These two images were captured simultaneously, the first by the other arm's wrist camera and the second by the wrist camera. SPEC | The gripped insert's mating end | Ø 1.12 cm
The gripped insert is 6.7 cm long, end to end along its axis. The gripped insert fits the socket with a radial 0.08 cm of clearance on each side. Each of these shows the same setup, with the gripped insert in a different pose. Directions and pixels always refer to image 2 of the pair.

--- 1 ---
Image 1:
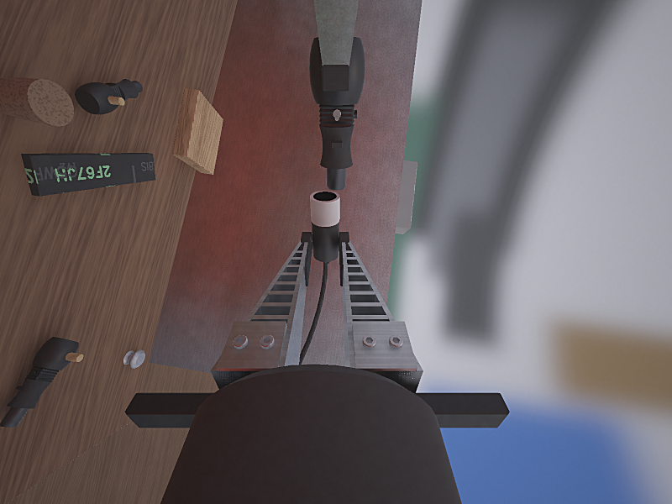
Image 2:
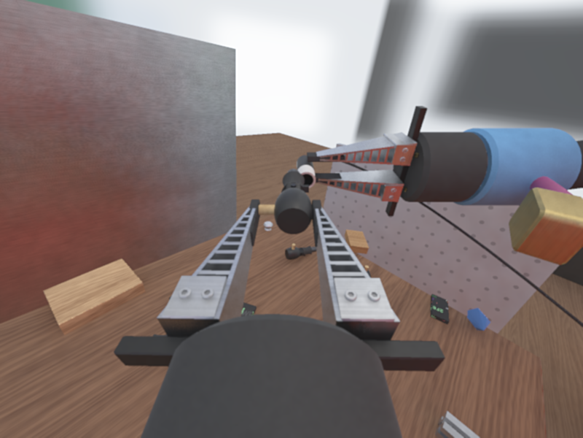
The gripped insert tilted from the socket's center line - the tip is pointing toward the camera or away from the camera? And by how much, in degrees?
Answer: 0°

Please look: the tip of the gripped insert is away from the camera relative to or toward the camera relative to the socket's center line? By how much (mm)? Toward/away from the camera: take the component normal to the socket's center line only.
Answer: toward, 7 mm

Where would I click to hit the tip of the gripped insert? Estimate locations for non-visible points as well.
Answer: (293, 174)

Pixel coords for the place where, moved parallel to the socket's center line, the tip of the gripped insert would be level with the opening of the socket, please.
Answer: (293, 173)

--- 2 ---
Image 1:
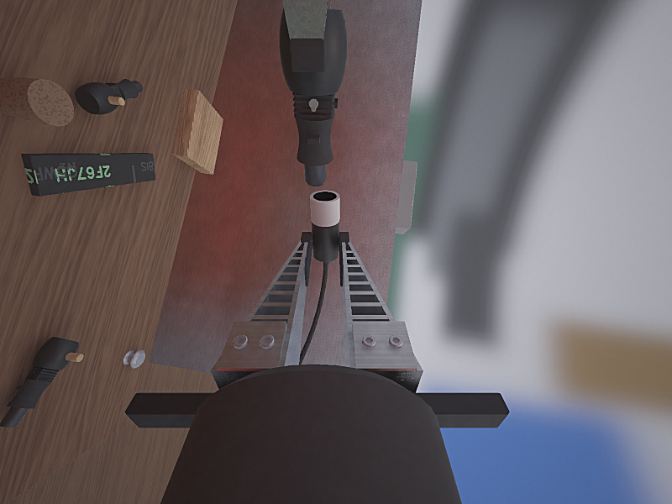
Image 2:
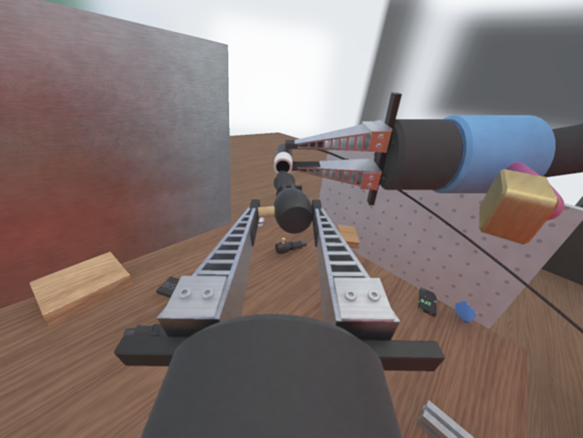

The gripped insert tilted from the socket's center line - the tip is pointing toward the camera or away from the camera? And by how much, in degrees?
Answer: away, 3°

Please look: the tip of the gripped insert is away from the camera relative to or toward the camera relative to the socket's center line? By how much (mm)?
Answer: away, 5 mm

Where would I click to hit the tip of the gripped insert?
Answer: (282, 176)

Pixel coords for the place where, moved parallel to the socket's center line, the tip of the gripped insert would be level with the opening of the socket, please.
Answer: (282, 172)

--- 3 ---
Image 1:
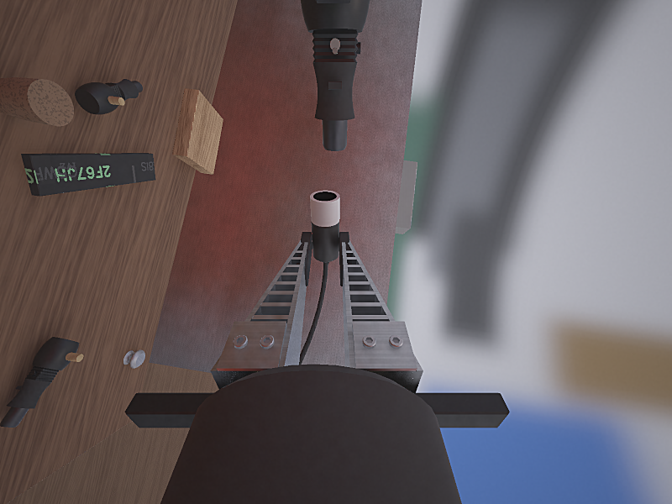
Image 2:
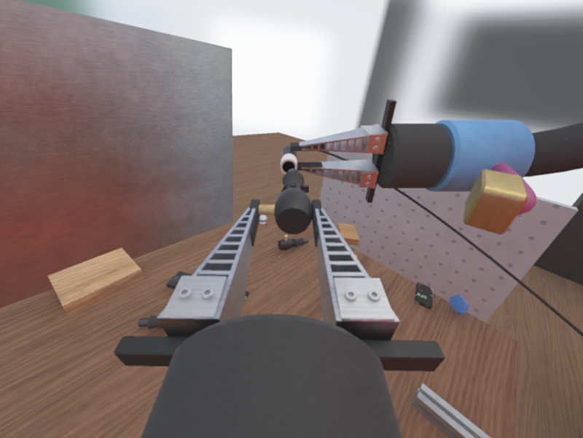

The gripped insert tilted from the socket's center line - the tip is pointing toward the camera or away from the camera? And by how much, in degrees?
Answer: 0°

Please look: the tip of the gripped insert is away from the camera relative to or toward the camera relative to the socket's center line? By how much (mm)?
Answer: toward, 5 mm

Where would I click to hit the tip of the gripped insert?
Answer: (293, 174)

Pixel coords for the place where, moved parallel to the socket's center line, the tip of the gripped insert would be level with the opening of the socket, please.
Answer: (293, 162)

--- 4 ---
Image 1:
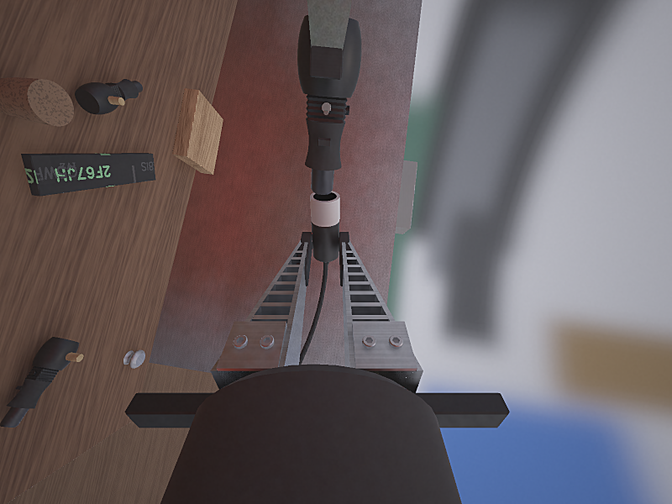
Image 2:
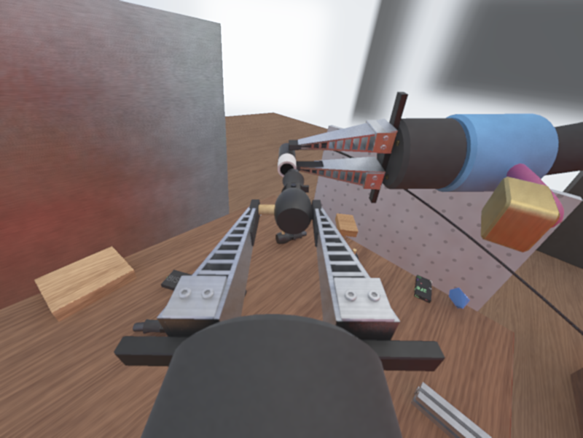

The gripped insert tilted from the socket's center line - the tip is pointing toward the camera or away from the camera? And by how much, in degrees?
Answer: away, 5°

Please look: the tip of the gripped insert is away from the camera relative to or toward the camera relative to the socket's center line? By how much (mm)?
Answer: away, 1 mm

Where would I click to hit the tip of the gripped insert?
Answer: (293, 174)

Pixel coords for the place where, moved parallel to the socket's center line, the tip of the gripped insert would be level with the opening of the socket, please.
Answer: (293, 171)
